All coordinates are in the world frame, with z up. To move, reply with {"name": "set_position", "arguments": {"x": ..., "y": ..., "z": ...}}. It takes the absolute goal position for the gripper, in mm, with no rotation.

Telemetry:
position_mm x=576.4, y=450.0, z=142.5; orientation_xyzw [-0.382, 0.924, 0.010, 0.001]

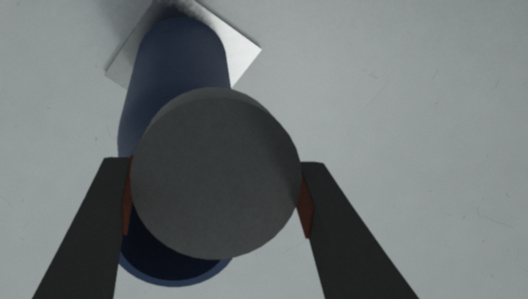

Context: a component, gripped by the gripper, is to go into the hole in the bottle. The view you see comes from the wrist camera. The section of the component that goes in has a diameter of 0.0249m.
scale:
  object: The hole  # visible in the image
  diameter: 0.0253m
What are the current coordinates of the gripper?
x=576.4, y=450.0, z=142.5

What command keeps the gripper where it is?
{"name": "set_position", "arguments": {"x": 576.4, "y": 450.0, "z": 142.5}}

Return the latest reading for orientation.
[-0.382, 0.924, 0.010, 0.001]
